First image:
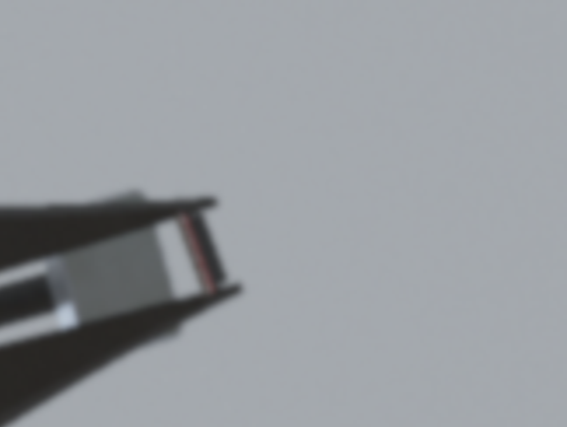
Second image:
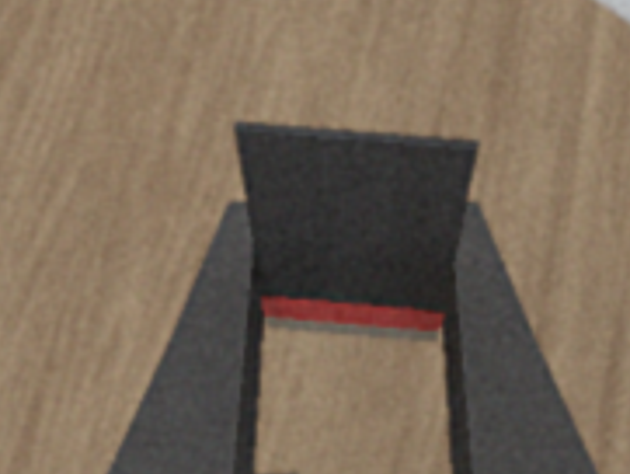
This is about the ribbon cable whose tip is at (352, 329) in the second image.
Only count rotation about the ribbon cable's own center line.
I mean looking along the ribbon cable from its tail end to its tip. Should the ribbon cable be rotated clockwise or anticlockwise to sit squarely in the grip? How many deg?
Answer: anticlockwise, 5°

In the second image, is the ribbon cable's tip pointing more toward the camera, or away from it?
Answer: away

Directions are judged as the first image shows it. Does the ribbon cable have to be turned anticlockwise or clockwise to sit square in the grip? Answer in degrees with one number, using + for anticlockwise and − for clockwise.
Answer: -5

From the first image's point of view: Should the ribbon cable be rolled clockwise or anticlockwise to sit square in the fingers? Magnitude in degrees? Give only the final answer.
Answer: clockwise, 5°
